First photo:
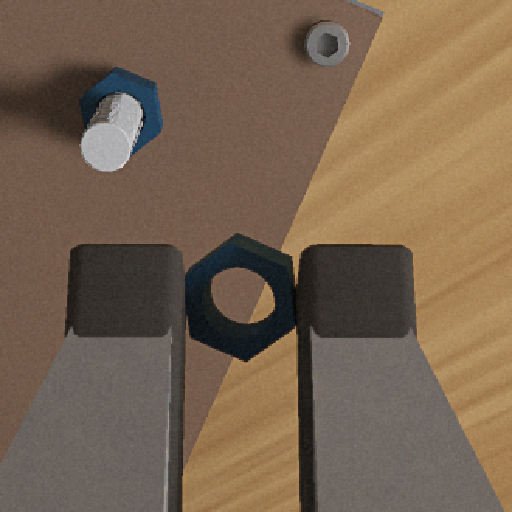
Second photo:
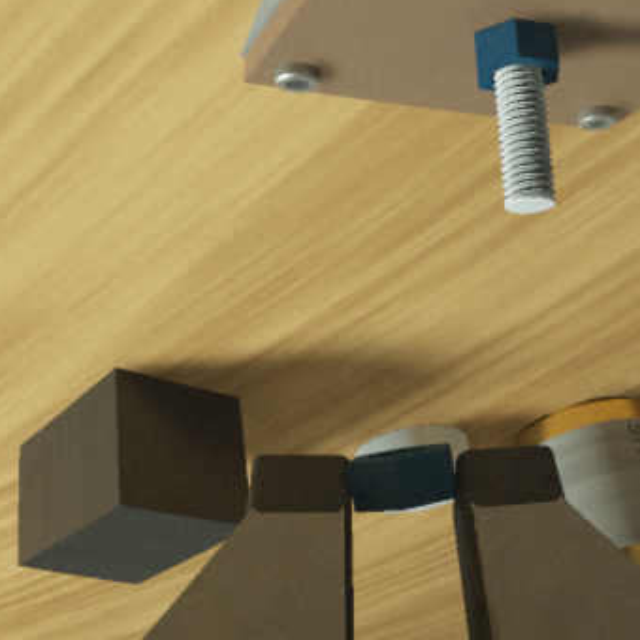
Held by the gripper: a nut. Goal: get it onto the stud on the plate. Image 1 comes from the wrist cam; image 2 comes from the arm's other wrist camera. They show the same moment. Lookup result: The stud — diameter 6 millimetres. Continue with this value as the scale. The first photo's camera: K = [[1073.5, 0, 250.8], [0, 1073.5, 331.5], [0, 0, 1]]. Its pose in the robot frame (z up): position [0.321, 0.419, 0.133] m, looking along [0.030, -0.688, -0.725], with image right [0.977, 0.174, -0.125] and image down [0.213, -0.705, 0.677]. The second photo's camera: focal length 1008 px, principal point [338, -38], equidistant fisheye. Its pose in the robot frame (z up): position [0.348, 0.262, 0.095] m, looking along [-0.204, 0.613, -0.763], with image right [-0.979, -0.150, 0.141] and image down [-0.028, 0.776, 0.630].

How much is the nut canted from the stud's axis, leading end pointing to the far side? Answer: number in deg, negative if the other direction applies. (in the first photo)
6

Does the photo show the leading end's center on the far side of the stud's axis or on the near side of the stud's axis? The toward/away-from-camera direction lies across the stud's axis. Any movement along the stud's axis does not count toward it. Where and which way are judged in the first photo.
Far side

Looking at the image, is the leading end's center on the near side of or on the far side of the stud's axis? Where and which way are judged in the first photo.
Far side

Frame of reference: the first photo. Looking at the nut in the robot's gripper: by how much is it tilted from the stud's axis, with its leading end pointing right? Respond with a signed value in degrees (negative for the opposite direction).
9

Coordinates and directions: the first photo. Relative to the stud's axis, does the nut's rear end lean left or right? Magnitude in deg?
Left, 9 deg

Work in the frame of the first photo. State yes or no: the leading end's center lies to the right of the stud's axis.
Yes

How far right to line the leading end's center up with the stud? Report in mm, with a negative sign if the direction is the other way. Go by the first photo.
-17.0

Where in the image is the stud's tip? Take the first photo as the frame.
[105, 147]

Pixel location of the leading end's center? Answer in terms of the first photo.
[245, 289]

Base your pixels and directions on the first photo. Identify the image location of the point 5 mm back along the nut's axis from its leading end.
[238, 303]

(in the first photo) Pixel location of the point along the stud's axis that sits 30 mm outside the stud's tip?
[65, 231]

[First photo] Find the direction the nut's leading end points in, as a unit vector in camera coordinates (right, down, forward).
[0.12, -0.28, 0.95]

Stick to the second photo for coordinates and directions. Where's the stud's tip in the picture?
[530, 206]

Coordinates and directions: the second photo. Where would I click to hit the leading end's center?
[399, 452]

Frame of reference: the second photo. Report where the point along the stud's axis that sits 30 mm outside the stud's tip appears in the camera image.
[550, 474]

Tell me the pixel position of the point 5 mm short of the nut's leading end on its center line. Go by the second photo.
[407, 501]

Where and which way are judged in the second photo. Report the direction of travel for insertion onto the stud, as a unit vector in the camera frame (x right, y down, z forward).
[-0.02, -0.86, 0.52]

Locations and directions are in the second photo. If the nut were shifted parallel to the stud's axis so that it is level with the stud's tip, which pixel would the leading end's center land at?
[391, 193]

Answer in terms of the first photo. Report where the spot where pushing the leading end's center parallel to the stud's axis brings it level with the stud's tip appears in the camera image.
[244, 204]

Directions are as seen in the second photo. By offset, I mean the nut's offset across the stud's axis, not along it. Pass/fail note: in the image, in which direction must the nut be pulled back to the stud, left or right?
Right
